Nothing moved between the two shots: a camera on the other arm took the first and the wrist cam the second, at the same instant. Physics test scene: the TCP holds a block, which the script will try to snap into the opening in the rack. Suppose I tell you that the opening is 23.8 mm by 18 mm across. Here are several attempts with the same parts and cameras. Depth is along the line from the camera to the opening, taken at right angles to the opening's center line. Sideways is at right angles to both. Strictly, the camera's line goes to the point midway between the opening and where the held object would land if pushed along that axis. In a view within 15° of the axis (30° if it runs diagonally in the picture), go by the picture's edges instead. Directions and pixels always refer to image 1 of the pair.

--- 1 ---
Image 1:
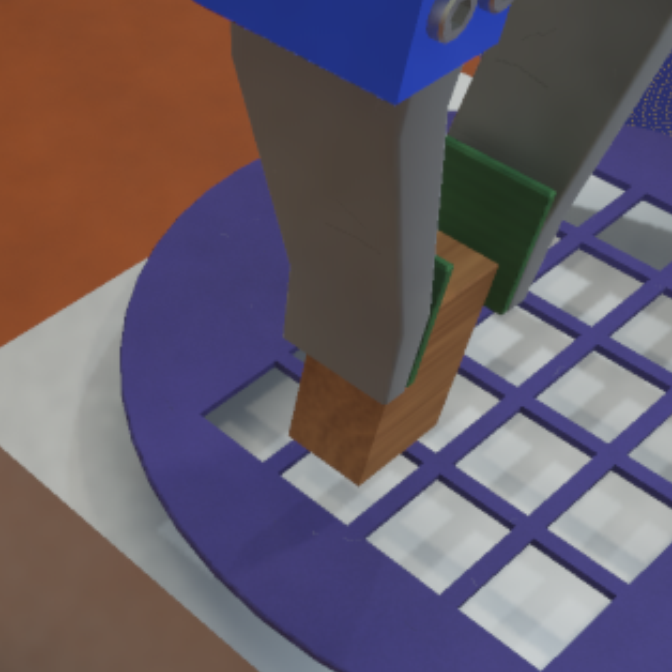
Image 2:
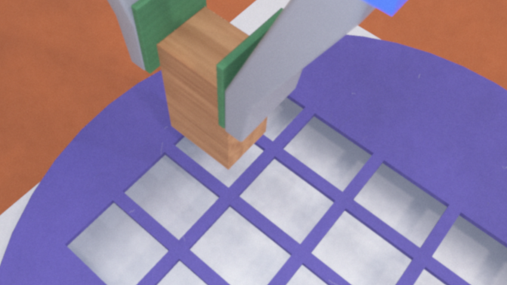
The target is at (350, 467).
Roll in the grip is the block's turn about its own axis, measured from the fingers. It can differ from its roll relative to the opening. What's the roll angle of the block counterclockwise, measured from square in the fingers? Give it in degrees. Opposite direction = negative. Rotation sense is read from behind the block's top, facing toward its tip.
0.0
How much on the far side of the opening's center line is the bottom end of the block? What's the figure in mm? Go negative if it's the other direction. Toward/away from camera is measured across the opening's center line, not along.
0.0
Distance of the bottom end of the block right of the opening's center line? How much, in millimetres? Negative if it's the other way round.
0.0
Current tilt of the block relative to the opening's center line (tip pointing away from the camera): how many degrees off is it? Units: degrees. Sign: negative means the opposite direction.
0.0

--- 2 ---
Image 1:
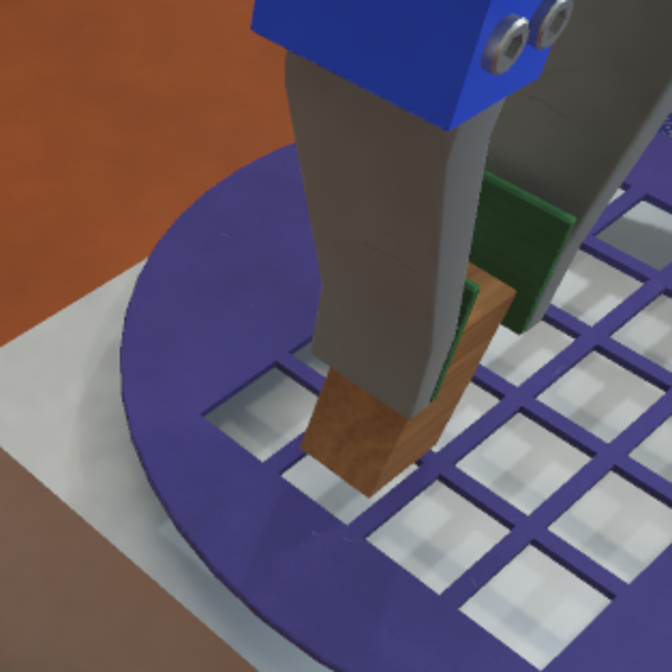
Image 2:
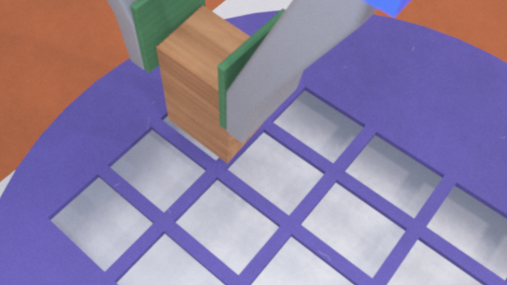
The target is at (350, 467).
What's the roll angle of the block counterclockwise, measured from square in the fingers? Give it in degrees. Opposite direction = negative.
2.1
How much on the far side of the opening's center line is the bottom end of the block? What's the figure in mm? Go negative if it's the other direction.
3.6
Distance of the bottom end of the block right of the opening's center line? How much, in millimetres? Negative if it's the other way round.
2.0
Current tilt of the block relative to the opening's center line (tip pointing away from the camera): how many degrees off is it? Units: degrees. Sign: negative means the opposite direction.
-4.2

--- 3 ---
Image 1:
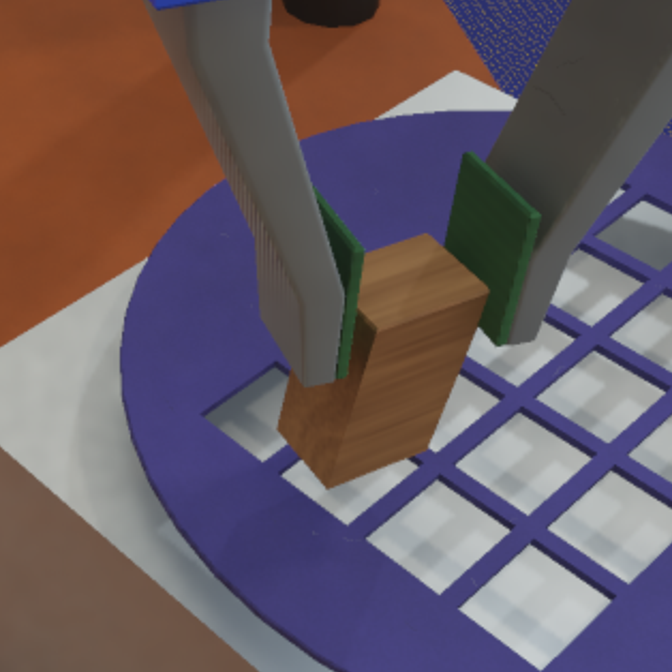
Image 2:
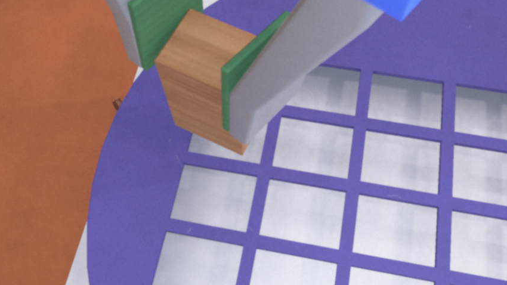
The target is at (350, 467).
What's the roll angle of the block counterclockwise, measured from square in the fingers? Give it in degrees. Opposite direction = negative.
13.4
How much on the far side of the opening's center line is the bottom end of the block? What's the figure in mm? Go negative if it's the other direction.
-1.2
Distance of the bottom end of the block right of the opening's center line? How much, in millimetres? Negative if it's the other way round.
-1.5
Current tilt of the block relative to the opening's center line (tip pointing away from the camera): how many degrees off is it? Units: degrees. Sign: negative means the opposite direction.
-1.6

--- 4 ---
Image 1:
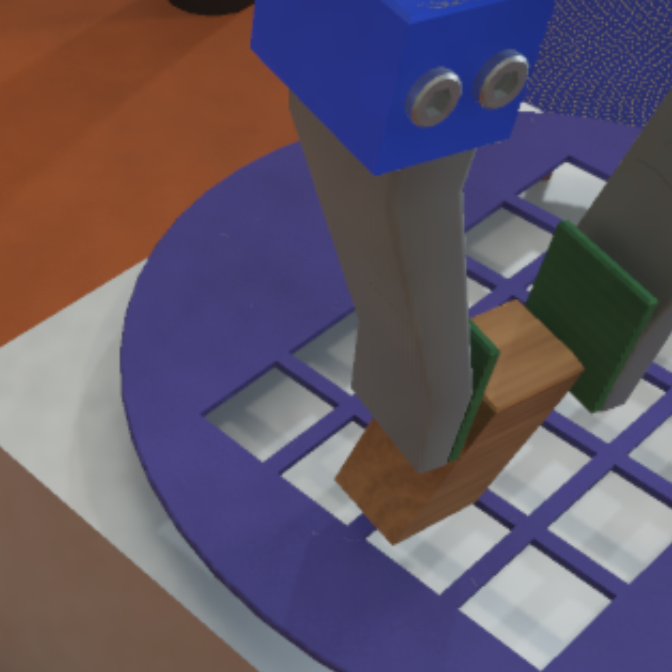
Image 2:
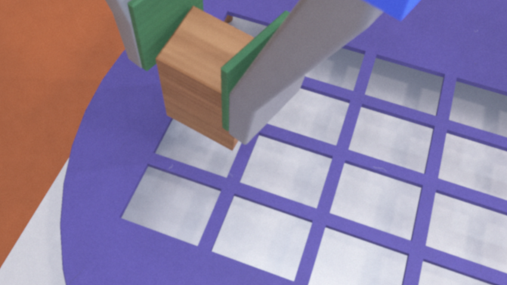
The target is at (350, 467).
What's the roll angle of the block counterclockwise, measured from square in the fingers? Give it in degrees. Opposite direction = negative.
11.4
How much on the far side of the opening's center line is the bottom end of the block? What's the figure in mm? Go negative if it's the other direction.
-4.9
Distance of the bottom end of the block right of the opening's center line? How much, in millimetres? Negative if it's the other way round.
11.2

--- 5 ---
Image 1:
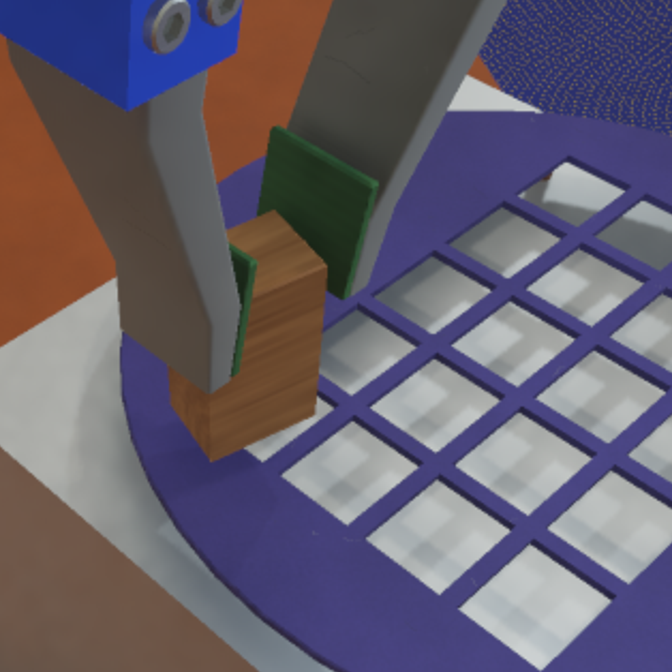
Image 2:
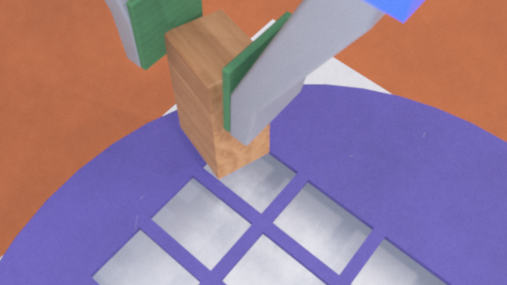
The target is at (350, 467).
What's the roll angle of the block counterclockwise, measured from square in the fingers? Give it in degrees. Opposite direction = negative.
-17.6
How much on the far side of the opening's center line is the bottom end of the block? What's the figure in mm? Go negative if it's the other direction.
2.8
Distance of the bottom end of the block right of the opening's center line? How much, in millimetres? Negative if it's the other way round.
-23.6
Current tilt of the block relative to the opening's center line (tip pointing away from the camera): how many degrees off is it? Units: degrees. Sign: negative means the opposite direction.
4.1
